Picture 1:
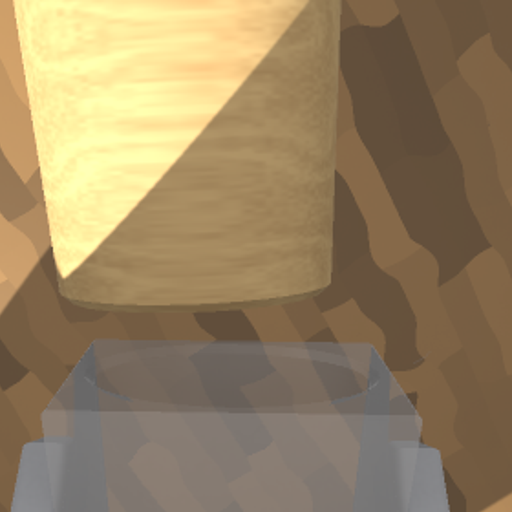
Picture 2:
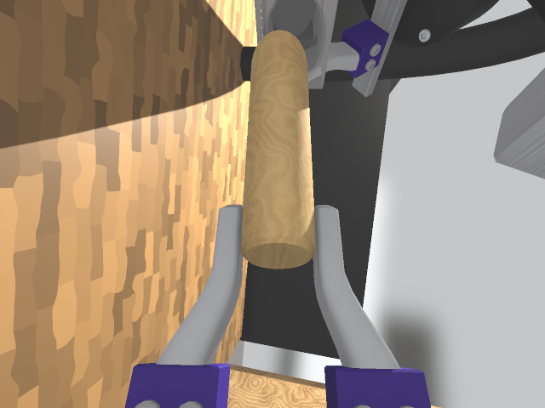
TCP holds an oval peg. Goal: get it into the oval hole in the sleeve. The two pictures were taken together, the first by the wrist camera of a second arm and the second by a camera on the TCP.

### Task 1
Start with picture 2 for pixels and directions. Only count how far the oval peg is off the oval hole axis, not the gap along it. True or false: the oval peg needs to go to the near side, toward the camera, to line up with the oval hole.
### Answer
True
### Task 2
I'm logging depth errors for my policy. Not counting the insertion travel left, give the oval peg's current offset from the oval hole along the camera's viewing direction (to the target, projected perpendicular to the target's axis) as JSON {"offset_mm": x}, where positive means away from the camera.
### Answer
{"offset_mm": 4.3}
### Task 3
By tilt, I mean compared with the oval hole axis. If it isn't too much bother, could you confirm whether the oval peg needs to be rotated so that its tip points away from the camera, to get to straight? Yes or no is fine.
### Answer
Yes
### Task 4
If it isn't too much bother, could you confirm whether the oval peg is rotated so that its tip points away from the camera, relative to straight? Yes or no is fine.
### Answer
No
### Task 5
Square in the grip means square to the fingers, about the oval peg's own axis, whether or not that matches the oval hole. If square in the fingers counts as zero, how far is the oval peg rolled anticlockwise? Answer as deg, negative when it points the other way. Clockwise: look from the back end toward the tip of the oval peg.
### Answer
0
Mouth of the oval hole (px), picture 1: x=232, y=371
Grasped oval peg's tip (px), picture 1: x=196, y=294
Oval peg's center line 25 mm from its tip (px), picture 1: x=181, y=52
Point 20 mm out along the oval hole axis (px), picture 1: x=234, y=192
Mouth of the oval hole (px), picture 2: x=293, y=45
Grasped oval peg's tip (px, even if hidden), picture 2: x=279, y=72
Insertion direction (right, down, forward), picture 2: [0.02, -0.90, 0.44]
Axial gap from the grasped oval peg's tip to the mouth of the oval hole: 8.0 mm
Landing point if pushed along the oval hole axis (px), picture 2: x=279, y=56
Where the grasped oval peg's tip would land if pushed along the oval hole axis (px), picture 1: x=196, y=357
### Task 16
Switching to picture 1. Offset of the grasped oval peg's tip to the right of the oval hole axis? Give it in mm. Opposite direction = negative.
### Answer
-4.3
